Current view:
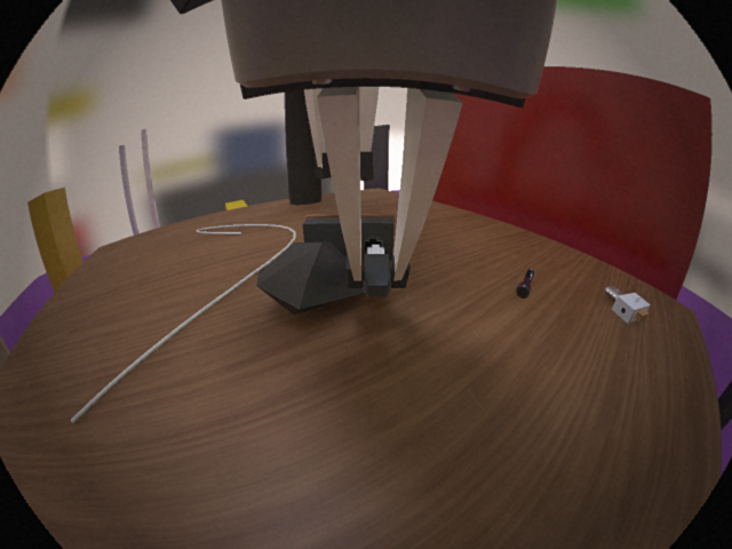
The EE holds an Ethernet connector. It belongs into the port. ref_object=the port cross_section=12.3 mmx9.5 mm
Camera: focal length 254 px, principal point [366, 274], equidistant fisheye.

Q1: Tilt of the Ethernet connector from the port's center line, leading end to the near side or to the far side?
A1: Near side
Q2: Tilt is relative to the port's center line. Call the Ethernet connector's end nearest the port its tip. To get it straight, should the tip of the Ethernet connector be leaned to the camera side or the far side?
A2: Lean it 4° to the far side.
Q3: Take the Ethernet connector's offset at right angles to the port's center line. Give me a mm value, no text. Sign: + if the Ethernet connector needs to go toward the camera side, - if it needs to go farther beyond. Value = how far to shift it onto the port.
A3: 2
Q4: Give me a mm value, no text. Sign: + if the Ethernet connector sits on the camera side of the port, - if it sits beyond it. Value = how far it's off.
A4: -2
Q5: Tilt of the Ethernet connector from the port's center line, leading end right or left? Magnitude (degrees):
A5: Right, 1°
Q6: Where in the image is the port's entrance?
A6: [373, 245]
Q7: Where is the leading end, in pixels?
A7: [375, 251]
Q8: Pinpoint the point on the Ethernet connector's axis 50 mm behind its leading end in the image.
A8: [377, 290]
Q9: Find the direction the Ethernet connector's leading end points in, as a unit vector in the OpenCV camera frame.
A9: [0.01, -0.51, 0.86]
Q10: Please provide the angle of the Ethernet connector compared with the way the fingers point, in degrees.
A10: 67°
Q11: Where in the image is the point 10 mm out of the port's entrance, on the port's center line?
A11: [373, 250]
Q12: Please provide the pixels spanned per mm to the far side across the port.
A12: 1.2
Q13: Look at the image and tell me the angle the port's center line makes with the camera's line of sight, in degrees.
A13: 21°
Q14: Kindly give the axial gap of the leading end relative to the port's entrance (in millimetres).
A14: 8 mm
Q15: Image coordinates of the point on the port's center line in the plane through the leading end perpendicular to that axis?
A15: [373, 249]
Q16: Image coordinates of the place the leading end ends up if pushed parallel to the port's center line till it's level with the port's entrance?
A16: [375, 247]
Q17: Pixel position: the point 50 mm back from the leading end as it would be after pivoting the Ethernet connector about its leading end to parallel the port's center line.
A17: [378, 286]
